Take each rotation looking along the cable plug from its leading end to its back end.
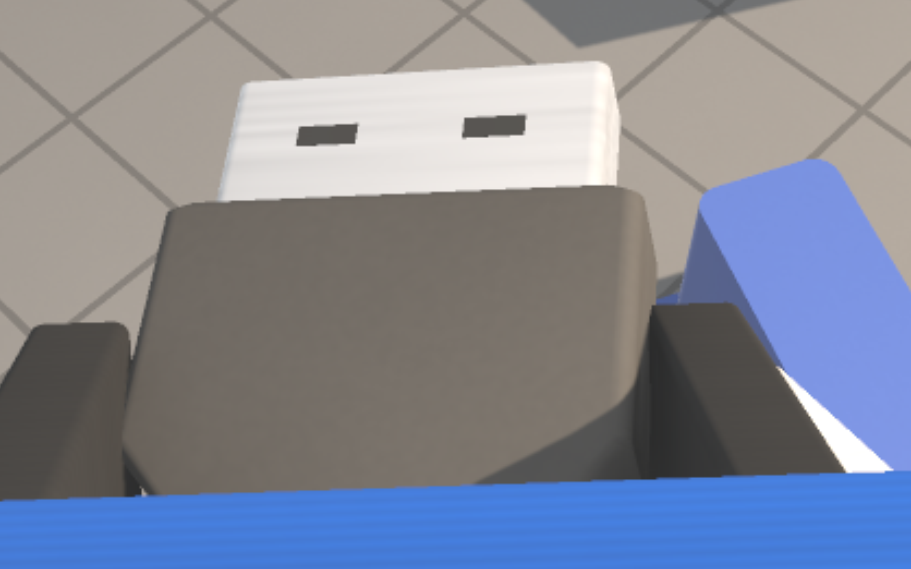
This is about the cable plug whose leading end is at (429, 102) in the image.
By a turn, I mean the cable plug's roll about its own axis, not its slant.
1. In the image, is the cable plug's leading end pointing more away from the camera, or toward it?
away
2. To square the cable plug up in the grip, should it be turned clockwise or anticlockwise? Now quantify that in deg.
anticlockwise, 13°
